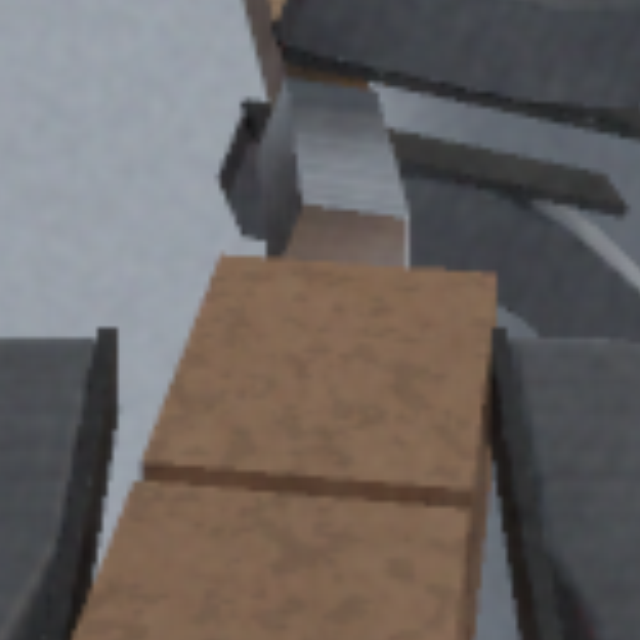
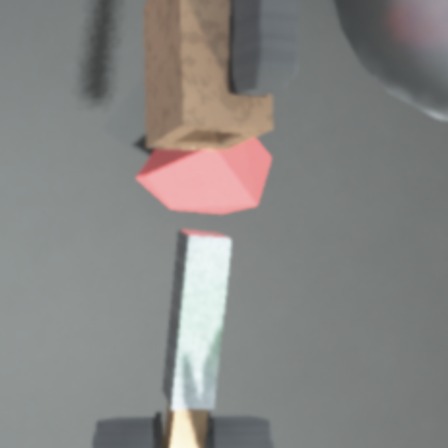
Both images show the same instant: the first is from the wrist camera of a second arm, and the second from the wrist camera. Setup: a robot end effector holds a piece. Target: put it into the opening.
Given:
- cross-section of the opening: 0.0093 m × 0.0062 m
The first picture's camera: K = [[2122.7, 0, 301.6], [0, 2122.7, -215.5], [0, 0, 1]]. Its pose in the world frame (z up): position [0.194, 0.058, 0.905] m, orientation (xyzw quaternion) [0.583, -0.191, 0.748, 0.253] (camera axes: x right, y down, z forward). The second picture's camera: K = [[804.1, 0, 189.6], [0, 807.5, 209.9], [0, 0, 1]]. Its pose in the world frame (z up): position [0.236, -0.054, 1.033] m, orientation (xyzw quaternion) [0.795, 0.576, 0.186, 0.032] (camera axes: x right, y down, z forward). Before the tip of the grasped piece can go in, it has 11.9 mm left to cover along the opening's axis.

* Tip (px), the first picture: (347, 252)
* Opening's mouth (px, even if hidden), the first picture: (357, 361)
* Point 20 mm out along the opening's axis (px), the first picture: (395, 194)
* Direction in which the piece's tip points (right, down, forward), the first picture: [0.05, 0.20, -0.98]
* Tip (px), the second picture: (204, 234)
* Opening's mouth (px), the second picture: (206, 138)
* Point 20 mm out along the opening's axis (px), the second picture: (211, 298)
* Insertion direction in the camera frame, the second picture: [-0.03, -0.99, 0.11]
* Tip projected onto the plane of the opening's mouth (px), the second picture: (201, 142)
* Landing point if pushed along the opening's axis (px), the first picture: (319, 356)
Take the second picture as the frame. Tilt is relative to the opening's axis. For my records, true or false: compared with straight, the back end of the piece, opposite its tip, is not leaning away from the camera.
False
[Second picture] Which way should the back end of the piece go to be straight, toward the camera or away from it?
Toward the camera, by 9°.
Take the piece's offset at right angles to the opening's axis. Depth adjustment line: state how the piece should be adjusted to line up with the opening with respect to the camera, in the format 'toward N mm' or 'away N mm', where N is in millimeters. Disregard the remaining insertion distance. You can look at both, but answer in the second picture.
toward 2 mm
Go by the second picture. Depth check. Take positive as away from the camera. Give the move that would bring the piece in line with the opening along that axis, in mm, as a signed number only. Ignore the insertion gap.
-2
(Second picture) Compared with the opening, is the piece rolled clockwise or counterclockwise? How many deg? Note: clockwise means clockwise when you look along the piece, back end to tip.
10° counterclockwise
